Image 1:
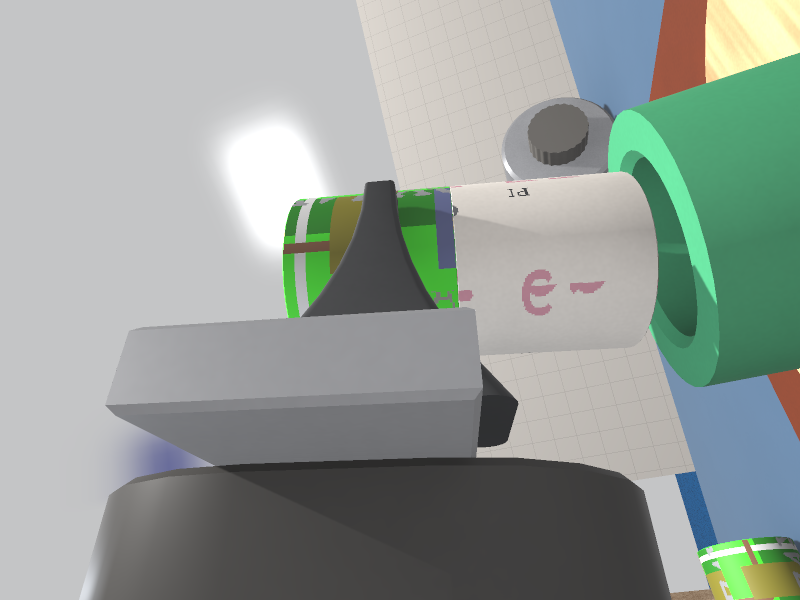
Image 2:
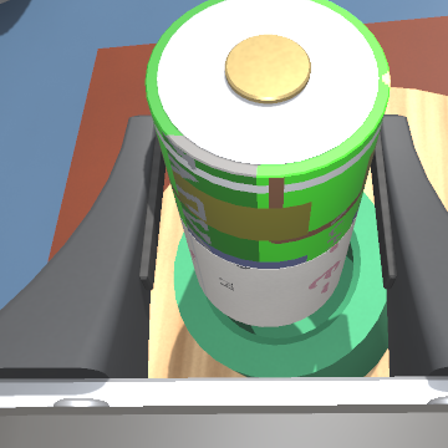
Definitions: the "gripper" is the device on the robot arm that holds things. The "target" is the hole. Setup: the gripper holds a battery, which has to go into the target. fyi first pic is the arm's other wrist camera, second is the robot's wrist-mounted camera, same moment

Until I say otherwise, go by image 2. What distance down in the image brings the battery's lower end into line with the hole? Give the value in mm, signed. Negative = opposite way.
0.1
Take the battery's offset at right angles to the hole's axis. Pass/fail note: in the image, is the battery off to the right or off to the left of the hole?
Off to the left
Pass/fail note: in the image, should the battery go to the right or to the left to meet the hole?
To the right
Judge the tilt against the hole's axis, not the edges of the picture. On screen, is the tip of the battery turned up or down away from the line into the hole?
down
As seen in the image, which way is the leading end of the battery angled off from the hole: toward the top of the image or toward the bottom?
bottom
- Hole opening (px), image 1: (652, 250)
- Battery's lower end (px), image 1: (621, 260)
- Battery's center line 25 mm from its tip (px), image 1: (488, 269)
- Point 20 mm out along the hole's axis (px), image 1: (543, 278)
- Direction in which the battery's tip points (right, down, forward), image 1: [0.99, -0.06, -0.09]
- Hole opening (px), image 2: (279, 261)
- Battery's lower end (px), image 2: (268, 254)
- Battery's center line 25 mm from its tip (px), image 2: (268, 200)
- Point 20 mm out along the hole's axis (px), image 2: (257, 231)
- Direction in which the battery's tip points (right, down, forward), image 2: [-0.01, 0.52, 0.86]
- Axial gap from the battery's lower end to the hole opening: 5.3 mm
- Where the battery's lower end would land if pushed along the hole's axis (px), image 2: (273, 261)
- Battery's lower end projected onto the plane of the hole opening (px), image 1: (651, 252)
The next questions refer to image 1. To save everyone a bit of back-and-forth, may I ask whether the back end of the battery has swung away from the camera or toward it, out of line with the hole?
Toward
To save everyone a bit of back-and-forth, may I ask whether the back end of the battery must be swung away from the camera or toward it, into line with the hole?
Away
